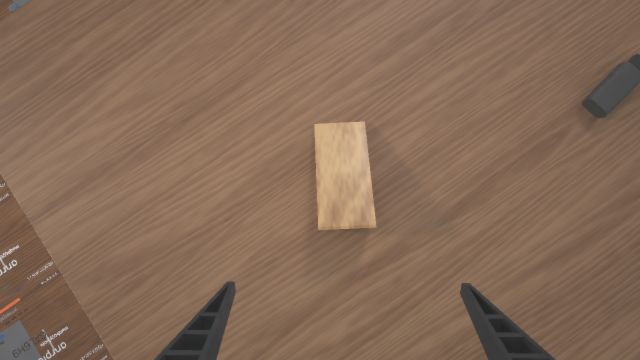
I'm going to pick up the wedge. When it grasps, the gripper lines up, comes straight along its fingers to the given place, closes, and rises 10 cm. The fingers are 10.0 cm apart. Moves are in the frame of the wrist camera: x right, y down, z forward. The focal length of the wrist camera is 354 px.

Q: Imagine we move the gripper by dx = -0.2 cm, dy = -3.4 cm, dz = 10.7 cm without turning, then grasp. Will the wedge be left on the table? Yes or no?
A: No

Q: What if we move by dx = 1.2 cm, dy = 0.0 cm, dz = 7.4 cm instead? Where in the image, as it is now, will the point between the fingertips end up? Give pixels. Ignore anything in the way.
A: (356, 253)

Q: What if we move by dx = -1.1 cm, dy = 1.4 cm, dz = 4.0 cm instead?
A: (322, 290)

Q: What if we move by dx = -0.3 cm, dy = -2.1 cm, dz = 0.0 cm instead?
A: (341, 239)
